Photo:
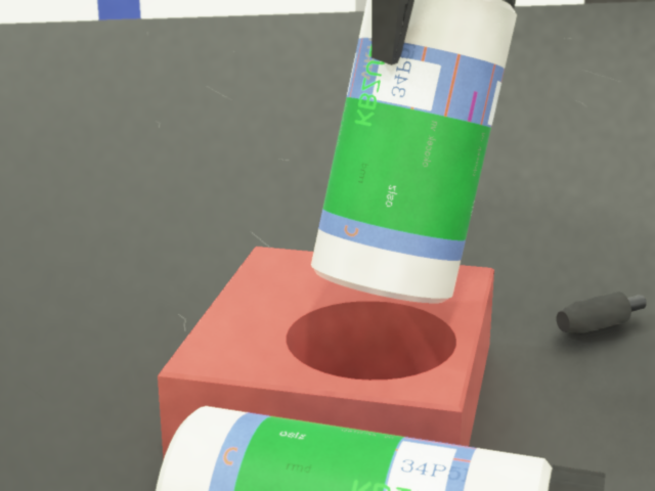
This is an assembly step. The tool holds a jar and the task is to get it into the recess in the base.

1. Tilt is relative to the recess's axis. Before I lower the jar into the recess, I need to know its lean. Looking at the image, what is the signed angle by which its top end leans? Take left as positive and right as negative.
-11°
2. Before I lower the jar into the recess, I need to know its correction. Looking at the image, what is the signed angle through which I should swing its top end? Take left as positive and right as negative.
11°
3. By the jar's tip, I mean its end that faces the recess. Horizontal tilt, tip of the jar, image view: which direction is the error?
Left
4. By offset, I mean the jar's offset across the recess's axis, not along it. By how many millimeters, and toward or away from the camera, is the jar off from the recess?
5 mm away from the camera.
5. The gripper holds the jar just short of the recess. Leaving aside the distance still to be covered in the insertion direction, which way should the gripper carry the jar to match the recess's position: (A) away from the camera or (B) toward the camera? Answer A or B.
B
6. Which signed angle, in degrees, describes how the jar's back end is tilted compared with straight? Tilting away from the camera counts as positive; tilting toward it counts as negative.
+17°
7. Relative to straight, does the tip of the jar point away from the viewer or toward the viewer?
toward
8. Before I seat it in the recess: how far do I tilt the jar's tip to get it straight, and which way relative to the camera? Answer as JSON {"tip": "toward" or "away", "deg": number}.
{"tip": "away", "deg": 17}
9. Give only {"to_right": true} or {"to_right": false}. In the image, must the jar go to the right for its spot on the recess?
{"to_right": false}
